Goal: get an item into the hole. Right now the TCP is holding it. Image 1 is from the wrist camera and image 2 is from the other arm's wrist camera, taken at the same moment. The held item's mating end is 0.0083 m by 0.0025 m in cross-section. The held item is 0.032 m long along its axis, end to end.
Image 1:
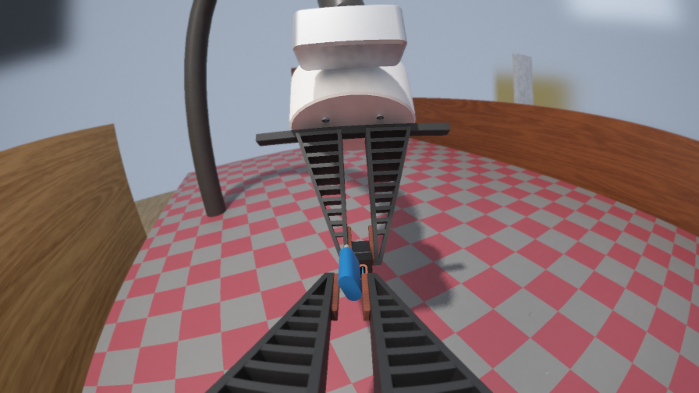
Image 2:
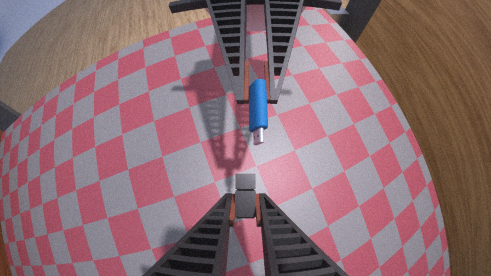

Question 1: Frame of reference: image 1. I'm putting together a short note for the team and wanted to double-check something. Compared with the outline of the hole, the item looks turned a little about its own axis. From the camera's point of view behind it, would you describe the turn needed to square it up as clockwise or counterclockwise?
Clockwise
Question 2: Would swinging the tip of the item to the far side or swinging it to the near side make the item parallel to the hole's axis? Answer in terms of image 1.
near side
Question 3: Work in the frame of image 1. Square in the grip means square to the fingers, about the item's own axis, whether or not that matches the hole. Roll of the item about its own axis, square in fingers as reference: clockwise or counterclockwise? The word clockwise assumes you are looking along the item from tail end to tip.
counterclockwise
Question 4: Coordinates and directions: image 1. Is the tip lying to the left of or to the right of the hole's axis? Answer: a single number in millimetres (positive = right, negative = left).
-6
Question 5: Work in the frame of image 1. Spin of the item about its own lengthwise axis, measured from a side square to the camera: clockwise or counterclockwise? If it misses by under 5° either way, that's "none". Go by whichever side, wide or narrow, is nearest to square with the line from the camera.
counterclockwise
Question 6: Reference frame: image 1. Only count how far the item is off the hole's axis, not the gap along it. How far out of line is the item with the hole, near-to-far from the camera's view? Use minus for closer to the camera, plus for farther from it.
-21 mm
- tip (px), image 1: (349, 251)
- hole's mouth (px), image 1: (362, 272)
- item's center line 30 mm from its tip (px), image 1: (350, 286)
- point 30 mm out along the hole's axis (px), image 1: (366, 307)
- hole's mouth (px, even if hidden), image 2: (245, 174)
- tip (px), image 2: (258, 143)
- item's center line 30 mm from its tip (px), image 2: (257, 87)
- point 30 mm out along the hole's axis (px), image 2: (245, 125)
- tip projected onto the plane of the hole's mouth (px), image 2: (259, 171)
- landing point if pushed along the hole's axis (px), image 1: (349, 239)
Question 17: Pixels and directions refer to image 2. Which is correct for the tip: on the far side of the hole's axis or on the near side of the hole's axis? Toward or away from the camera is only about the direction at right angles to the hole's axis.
near side
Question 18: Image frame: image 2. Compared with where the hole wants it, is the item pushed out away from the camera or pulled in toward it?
Pulled in
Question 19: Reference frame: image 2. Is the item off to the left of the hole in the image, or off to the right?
It's off to the right.
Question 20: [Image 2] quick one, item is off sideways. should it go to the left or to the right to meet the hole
to the left
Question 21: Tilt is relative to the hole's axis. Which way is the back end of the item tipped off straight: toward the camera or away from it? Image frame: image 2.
The back end is tipped toward the camera.
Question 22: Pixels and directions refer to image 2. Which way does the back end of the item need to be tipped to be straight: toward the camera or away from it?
The back end needs to be tipped away from the camera.
